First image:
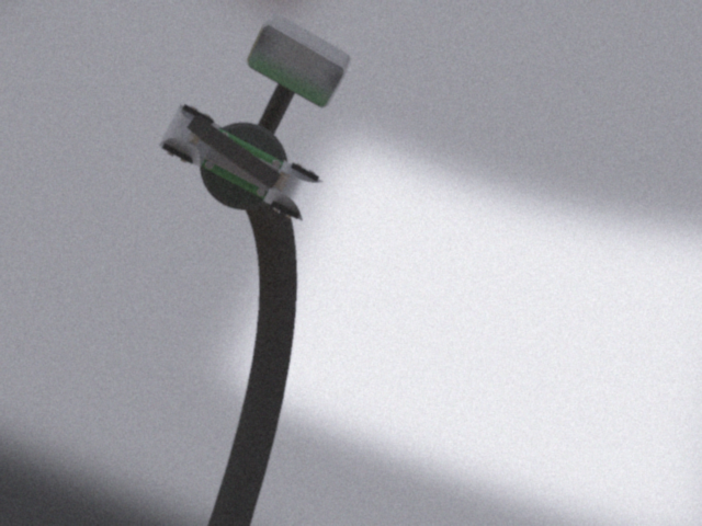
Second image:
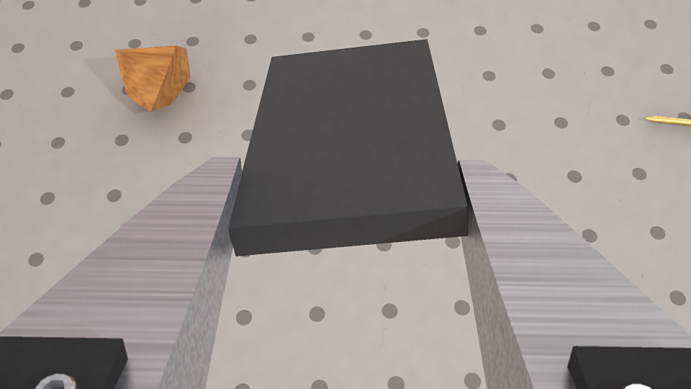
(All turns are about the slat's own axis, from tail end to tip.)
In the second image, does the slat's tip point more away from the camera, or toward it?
Away

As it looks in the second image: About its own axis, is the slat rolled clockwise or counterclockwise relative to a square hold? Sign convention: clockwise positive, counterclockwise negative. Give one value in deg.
-7

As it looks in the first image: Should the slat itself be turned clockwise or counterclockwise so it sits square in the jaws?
Counterclockwise
